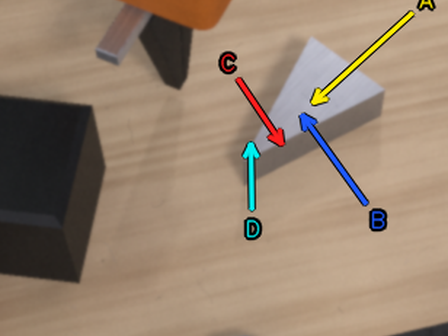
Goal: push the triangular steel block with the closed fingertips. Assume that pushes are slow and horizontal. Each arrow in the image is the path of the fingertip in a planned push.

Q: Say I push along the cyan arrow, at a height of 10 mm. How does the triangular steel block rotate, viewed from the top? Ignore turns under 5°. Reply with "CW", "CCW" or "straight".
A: CW
